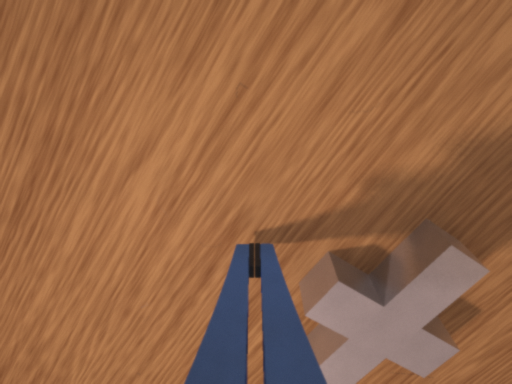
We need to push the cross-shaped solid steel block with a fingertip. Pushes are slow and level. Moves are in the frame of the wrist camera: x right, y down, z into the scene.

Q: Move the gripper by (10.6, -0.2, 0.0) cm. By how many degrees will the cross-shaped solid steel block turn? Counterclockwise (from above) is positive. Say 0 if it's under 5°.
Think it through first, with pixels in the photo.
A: The push goes from (254, 248) to (504, 244).
In the photo, it goes mostly right.
The center of mass is at (377, 315). Projected to the push's height, it's at (374, 309).
The push's line passes above the center of mass.
Pushing right, above the center of mass, turns it clockwise.
Answer: -24

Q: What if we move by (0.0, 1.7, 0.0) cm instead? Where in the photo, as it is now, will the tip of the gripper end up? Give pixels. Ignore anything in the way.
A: (254, 287)

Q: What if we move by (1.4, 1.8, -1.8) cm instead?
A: (292, 305)

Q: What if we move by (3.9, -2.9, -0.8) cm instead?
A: (353, 178)
